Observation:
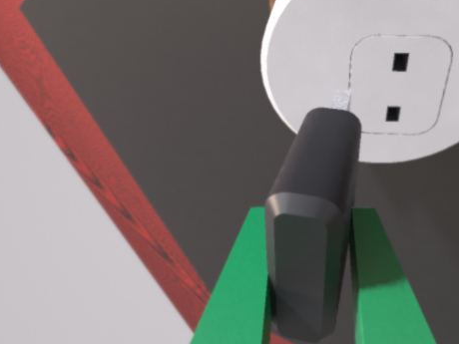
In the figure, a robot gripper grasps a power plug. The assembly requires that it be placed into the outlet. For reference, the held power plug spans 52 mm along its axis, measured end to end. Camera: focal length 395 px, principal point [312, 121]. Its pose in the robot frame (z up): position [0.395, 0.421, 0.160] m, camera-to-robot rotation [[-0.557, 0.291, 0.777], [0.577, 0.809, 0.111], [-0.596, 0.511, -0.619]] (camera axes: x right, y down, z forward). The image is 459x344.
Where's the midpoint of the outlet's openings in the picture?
[396, 89]

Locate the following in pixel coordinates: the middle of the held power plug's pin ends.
[341, 133]

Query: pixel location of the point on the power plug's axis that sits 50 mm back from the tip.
[302, 276]

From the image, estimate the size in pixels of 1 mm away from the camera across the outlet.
2.3

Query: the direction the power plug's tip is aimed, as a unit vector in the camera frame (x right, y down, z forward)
[0.20, -0.49, 0.85]

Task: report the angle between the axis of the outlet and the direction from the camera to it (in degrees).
35°

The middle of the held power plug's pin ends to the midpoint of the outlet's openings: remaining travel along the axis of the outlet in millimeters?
30.9 mm

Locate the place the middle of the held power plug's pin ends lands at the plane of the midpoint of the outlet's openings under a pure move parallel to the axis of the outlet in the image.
[342, 75]

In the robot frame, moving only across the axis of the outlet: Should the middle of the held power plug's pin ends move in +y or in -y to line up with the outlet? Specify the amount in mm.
+y, 15.1 mm

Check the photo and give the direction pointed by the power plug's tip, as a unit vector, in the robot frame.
[0.41, -0.18, -0.90]

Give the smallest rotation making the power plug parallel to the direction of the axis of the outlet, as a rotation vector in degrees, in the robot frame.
[-11, 0, -5]

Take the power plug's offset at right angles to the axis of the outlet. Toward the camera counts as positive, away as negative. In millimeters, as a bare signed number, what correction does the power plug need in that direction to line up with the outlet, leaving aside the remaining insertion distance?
-7.7

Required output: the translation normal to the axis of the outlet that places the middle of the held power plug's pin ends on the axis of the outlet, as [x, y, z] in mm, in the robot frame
[-7.8, 15.1, -10.4]

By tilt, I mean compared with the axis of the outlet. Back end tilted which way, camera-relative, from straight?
Toward the camera.

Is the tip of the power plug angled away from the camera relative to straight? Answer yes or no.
yes

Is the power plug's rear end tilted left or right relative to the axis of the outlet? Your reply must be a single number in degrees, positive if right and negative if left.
-6

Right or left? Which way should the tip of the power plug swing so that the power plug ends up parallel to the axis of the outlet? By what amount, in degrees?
left, 6°

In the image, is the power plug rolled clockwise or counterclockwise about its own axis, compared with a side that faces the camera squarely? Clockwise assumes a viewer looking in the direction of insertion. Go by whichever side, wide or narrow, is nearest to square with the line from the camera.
counterclockwise

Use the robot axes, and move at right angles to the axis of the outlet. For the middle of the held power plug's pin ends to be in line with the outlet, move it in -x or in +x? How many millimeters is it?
-x, 7.8 mm
